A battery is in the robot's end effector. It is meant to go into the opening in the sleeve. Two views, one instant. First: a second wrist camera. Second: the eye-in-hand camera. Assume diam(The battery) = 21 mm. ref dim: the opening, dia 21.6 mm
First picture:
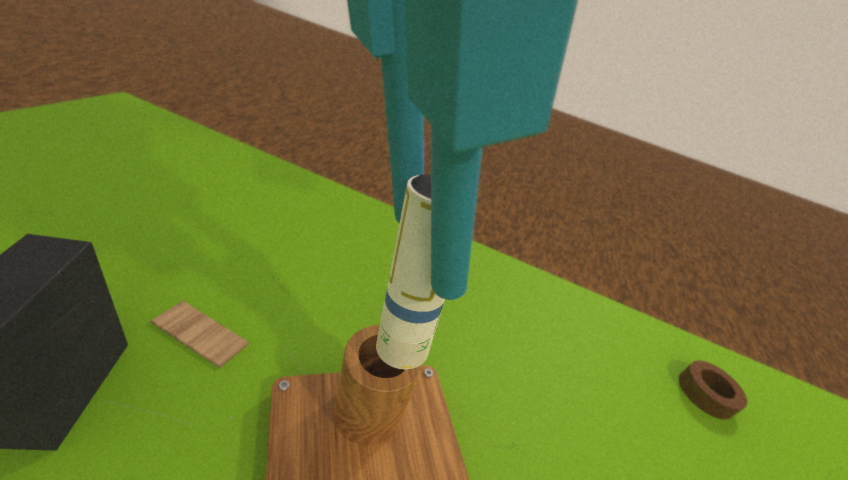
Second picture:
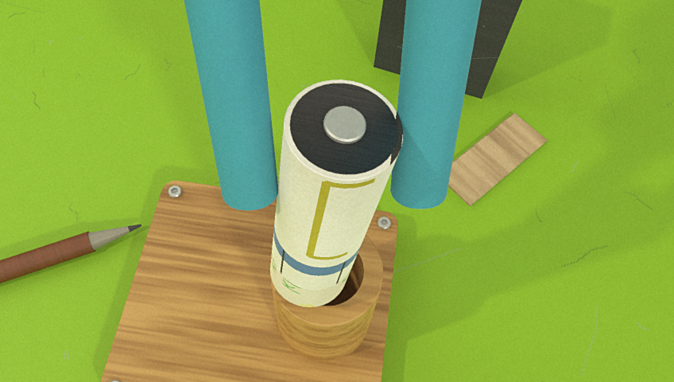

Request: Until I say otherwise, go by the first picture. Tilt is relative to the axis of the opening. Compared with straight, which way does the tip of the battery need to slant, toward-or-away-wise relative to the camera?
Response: Away from the camera
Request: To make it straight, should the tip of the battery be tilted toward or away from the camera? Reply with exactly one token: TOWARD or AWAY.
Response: AWAY
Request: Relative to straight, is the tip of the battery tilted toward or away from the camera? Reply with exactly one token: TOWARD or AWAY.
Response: TOWARD
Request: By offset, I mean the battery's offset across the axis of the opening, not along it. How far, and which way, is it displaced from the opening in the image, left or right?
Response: 6.1 mm right
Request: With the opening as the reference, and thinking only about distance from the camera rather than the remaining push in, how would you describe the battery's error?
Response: Closer to the camera than the target
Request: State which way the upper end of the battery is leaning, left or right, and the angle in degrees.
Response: Left, 3 degrees
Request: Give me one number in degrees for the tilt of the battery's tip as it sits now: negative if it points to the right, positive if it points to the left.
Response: -3°
